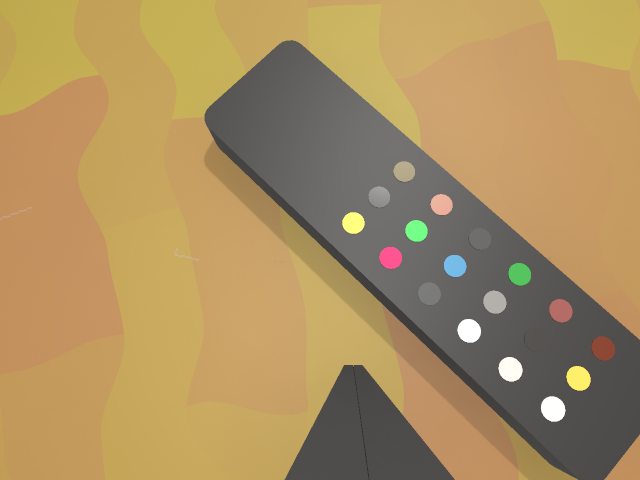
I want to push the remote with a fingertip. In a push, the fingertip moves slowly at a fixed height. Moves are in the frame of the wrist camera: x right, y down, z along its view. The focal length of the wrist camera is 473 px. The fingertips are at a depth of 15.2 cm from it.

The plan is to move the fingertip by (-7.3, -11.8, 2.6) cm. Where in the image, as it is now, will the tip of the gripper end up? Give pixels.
(154, 45)

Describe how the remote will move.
It slides along with almost no turn.

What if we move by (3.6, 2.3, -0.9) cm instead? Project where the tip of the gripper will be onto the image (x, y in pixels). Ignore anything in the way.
(473, 467)
